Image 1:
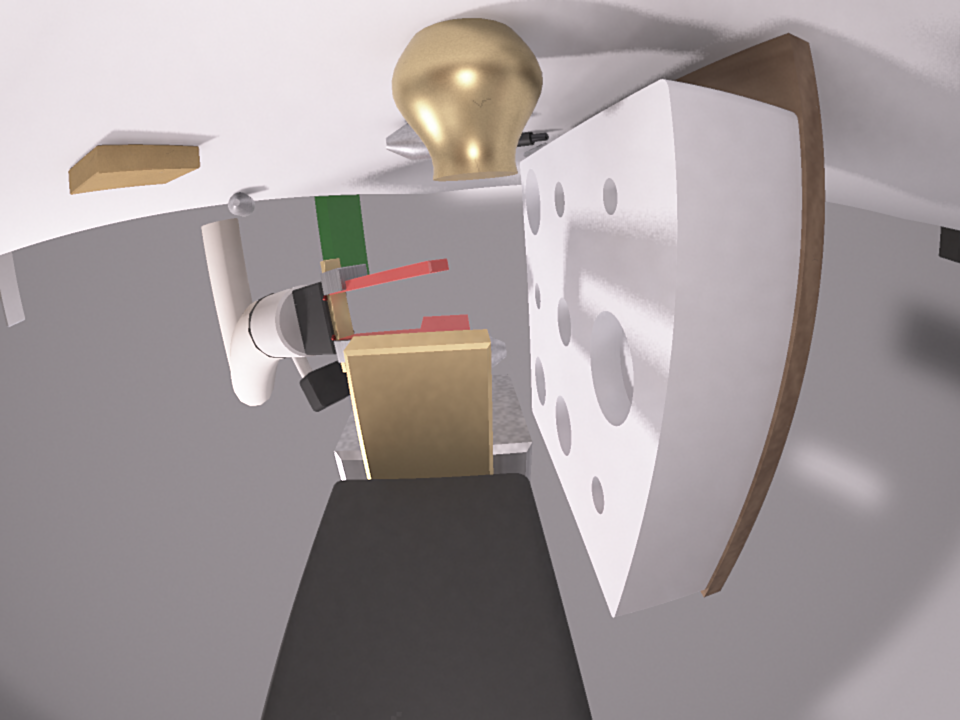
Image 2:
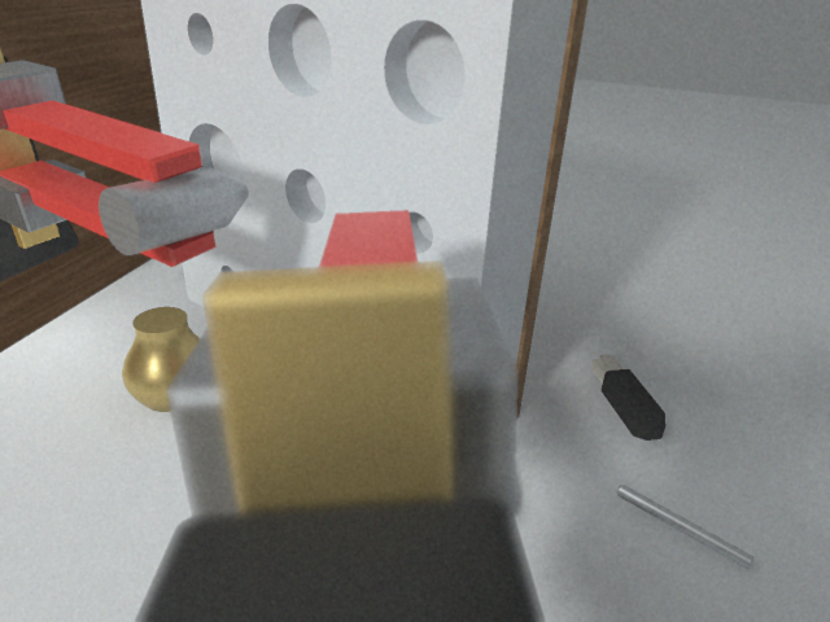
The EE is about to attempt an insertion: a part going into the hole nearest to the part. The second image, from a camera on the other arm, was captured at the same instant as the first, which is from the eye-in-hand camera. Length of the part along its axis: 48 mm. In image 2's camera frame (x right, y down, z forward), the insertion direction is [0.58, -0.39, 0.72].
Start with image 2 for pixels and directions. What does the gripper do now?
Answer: Tilt the part's rear end 3° toward the bottom of the picture, pivoting on its tip. Shift the part 9.5 mm toward the bottom of the picture. Then slide it straight in.
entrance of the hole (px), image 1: (563, 322)
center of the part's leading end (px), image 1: (505, 349)
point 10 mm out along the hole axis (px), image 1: (542, 324)
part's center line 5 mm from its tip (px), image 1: (494, 351)
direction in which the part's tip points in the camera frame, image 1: [0.99, -0.15, 0.02]
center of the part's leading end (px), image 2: (242, 190)
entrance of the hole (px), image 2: (305, 196)
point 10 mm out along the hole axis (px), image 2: (286, 203)
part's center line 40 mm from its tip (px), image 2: (142, 216)
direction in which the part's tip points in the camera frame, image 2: [0.58, -0.34, 0.74]
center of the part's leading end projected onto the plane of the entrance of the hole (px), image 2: (297, 173)
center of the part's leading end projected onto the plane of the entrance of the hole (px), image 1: (566, 343)
